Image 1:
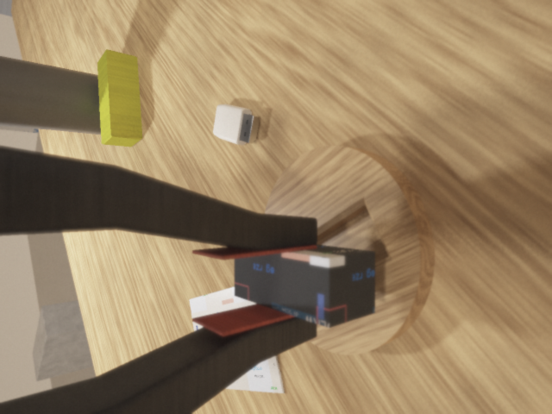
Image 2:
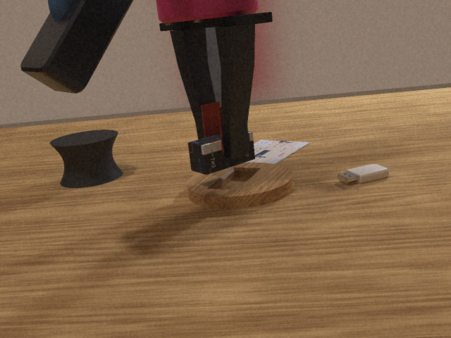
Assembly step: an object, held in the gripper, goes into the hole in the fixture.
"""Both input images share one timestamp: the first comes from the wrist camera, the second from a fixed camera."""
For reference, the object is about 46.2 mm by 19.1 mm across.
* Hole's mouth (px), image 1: (328, 255)
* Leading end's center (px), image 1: (320, 271)
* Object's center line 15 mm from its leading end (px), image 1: (289, 277)
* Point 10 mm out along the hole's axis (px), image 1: (310, 258)
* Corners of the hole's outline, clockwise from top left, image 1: (285, 255), (361, 204), (385, 256), (300, 299)
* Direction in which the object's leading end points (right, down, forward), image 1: [0.76, 0.00, 0.65]
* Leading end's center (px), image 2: (223, 164)
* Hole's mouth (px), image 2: (235, 177)
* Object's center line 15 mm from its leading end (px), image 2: (221, 145)
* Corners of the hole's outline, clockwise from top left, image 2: (210, 187), (234, 168), (258, 168), (235, 188)
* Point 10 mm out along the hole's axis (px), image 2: (233, 165)
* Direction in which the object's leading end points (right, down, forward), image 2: [0.10, 0.95, 0.29]
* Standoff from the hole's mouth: 11.6 mm
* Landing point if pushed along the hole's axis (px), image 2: (225, 179)
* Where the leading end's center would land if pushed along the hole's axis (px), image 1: (341, 267)
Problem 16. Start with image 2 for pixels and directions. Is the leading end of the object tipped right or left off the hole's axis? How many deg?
0°
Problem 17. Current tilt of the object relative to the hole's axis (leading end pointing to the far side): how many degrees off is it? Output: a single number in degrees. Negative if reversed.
0
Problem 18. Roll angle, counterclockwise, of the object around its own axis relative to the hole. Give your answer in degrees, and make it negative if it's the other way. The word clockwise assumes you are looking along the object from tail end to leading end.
-29
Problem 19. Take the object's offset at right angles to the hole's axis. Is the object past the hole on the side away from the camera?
No
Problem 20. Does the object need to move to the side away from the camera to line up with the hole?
Yes
